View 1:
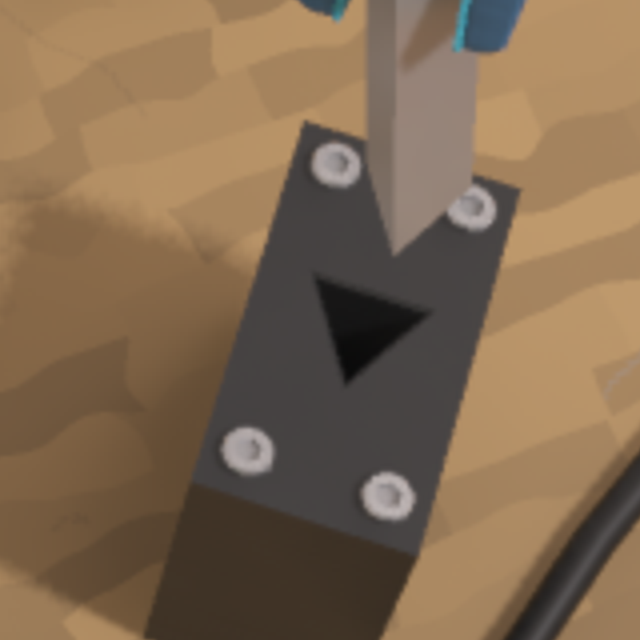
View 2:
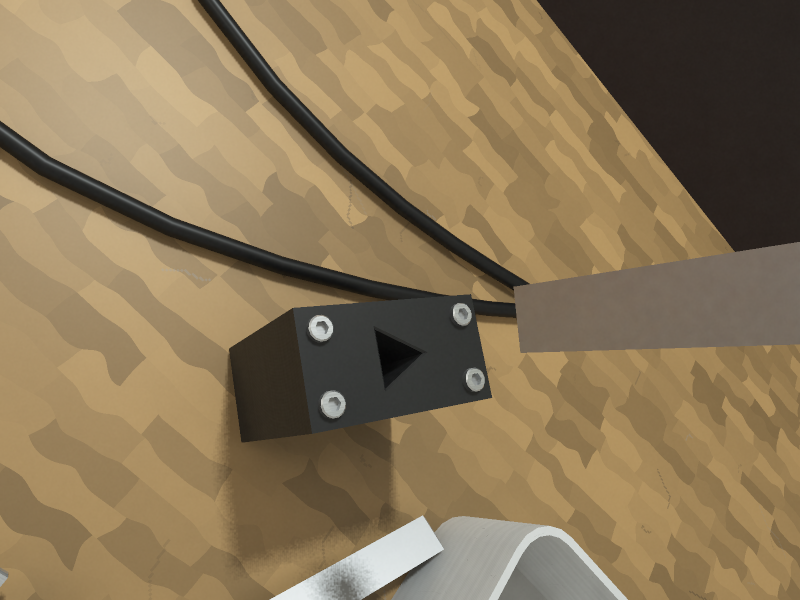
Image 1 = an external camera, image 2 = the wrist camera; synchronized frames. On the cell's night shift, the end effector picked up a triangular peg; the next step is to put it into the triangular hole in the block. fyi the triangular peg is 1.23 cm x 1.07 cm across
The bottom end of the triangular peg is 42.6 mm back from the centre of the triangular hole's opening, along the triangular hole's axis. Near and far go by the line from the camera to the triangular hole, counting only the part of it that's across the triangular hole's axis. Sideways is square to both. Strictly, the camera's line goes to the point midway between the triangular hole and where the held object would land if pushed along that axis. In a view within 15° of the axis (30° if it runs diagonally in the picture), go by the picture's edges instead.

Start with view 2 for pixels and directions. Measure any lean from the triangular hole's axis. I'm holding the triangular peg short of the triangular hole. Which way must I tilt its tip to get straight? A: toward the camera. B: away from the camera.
B
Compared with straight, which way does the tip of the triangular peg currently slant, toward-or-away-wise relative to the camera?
Toward the camera
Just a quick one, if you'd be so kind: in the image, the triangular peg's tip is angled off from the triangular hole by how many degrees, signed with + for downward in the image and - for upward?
-9°
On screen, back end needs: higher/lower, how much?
Higher, 9°
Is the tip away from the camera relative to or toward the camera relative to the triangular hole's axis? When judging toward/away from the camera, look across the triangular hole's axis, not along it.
away
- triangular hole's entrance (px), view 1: (363, 323)
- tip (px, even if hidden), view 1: (410, 203)
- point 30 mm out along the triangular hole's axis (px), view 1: (402, 217)
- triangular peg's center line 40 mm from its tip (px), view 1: (413, 38)
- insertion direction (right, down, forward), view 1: [-0.03, 0.51, 0.86]
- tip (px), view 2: (527, 318)
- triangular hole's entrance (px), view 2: (395, 356)
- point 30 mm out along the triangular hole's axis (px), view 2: (469, 333)
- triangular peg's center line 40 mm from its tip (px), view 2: (748, 298)
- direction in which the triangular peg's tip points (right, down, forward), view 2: [-0.57, 0.10, 0.82]
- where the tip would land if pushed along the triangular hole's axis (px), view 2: (411, 354)
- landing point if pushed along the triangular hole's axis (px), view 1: (353, 355)
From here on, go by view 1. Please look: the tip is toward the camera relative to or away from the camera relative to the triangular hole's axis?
toward
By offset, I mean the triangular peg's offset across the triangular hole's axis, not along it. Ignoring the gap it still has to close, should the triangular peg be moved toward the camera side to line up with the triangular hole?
No
